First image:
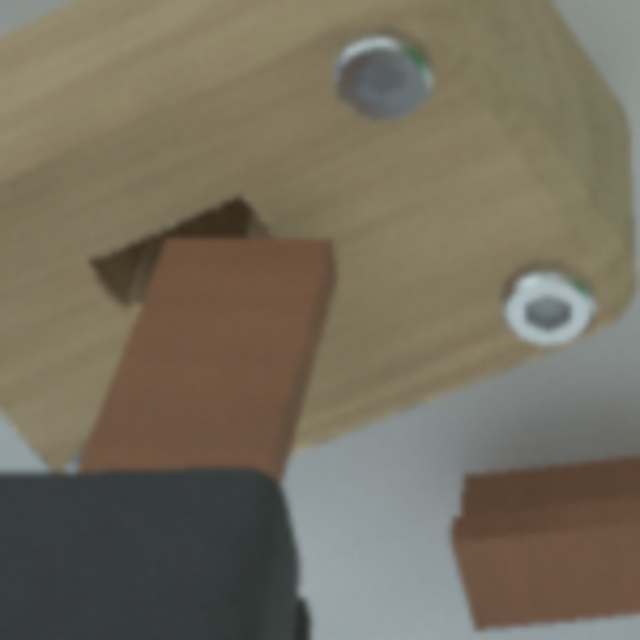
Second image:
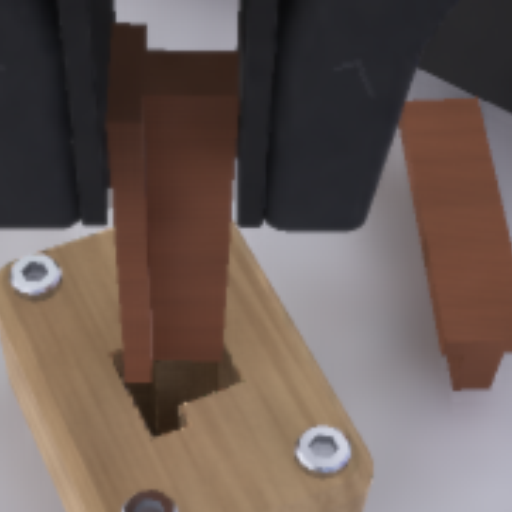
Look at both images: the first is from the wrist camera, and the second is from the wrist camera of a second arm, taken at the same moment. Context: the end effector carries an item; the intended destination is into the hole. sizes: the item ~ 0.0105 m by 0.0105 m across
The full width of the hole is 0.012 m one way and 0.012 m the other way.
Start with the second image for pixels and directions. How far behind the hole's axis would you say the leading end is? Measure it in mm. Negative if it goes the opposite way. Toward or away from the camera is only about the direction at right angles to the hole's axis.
3
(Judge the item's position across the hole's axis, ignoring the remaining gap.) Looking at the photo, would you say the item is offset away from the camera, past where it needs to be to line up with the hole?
Yes
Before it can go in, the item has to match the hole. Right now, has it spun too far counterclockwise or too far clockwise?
clockwise
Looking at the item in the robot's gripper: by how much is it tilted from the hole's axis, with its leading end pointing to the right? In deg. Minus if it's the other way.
0
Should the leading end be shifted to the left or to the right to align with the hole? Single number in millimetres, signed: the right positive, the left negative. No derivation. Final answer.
1
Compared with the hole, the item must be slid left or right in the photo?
Right
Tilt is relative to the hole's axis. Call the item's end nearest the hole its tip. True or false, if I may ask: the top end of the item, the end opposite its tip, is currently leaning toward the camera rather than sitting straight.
True
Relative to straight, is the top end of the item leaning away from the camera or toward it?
It leans 4 degrees toward the camera.
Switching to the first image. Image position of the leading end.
(262, 304)
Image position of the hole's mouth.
(214, 298)
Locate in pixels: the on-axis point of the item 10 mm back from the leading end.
(229, 408)
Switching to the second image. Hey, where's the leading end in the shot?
(174, 341)
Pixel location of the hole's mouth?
(181, 376)
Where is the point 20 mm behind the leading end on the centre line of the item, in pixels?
(174, 229)
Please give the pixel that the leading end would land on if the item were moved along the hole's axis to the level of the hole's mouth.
(174, 351)
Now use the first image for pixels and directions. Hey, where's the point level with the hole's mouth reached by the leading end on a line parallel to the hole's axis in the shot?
(265, 286)
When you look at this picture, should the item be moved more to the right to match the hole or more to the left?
left
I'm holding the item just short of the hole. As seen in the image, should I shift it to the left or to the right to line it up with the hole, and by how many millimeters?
To the left, 3 mm
